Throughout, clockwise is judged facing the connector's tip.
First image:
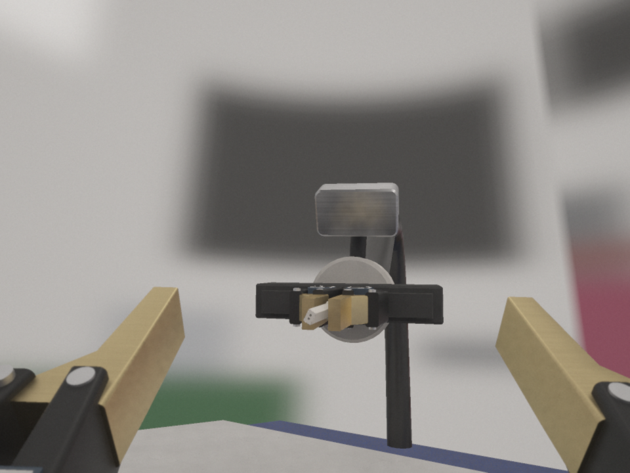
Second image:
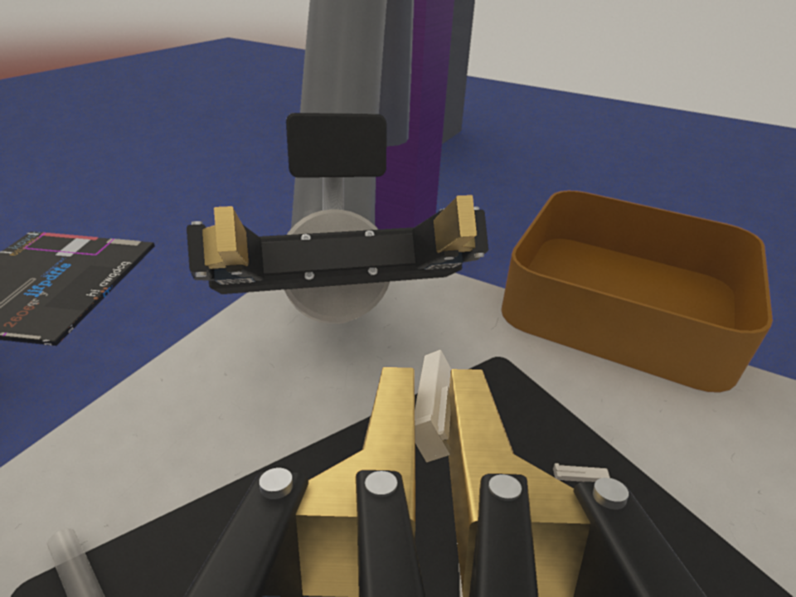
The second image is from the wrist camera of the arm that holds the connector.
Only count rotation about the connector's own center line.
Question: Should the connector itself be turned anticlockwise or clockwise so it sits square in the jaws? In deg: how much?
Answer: Anticlockwise, 28.5 degrees
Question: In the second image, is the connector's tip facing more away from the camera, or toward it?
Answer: Away
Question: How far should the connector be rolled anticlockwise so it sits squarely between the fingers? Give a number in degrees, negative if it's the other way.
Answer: 28.5
